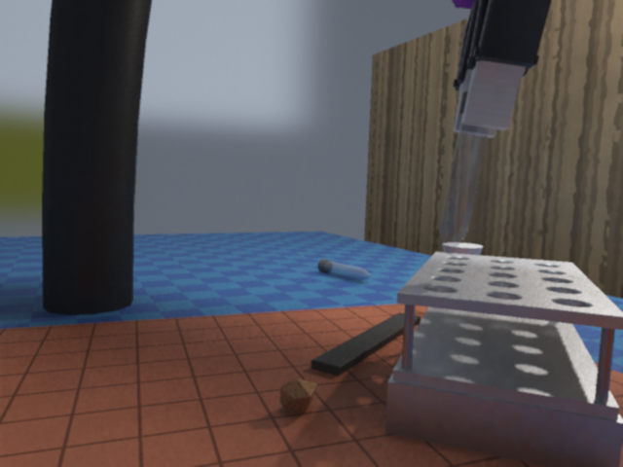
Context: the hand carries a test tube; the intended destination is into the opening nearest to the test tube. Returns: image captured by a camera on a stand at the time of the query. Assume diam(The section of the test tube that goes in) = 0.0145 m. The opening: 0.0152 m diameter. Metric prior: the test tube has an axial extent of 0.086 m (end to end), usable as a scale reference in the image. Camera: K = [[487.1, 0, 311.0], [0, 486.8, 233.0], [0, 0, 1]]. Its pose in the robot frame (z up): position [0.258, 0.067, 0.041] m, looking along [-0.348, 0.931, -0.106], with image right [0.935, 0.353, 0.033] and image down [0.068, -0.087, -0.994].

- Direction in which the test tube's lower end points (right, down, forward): [-0.18, 0.98, 0.07]
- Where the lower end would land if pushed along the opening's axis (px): (447, 279)
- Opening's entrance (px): (446, 278)
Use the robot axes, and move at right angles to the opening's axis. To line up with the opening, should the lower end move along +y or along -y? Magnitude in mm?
Hard to tell from this view: somewhere between 4 mm -y and 8 mm +y. I'd look again from closer, or from another side.
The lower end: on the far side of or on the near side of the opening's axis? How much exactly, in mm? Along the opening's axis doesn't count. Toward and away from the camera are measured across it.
Hard to tell from this view: probably between 6 mm to the near side and 8 mm to the far side. I'd look again from closer, or from another side.
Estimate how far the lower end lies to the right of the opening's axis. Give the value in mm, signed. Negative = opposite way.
0
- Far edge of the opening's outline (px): (446, 276)
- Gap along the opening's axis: 14 mm
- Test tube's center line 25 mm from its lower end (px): (457, 208)
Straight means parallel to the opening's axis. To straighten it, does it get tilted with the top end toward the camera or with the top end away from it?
Top toward
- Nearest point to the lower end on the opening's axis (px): (447, 253)
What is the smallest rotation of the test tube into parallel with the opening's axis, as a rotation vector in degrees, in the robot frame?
[5, -7, 0]
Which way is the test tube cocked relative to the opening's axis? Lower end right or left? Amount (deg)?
7° left
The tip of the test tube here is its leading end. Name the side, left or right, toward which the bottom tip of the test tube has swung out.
left
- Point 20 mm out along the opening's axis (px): (448, 242)
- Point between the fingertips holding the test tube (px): (478, 130)
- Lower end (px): (448, 253)
